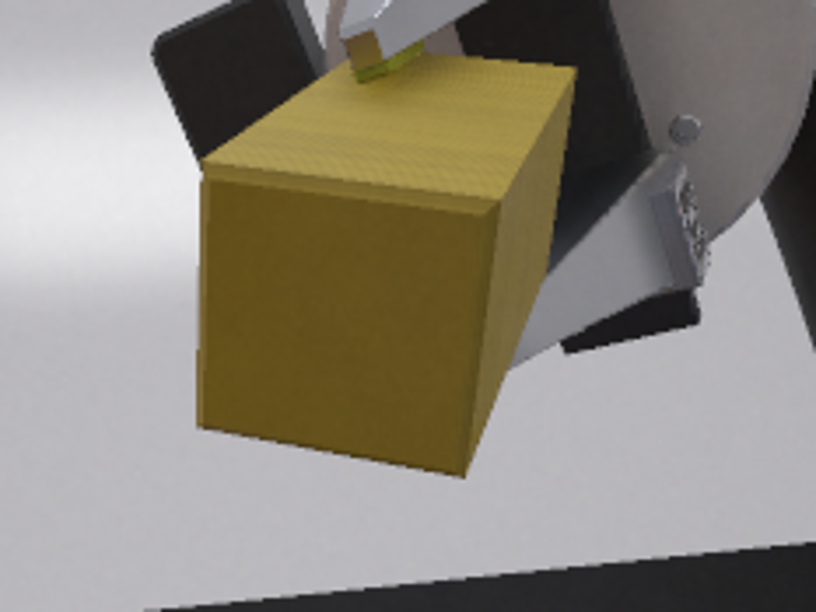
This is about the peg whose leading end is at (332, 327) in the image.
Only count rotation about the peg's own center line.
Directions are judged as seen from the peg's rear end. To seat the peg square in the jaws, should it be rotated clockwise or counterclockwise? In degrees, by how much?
Clockwise, 25 degrees
